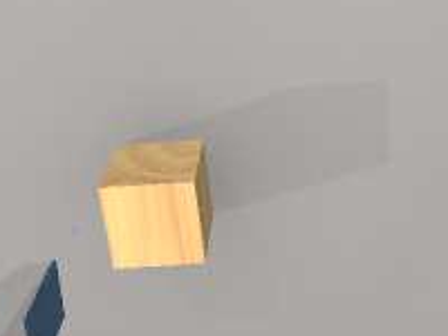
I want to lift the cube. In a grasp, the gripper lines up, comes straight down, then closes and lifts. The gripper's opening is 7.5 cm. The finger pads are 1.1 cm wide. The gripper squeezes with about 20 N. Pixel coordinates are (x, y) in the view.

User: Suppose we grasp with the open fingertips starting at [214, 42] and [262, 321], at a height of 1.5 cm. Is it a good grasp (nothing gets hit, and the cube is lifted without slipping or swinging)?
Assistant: No.
